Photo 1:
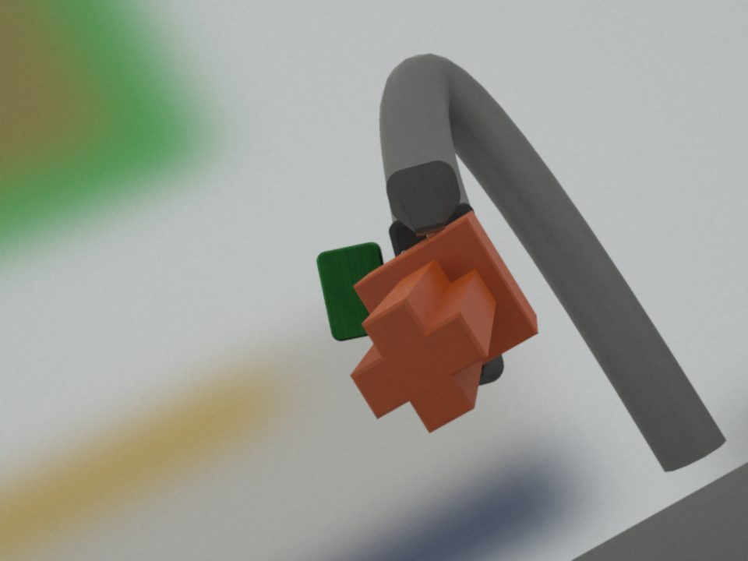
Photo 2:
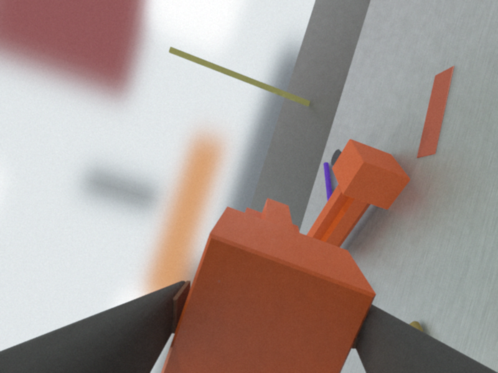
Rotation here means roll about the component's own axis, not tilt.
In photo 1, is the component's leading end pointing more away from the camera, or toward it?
Toward
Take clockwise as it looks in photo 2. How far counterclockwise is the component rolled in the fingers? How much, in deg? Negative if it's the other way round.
-17
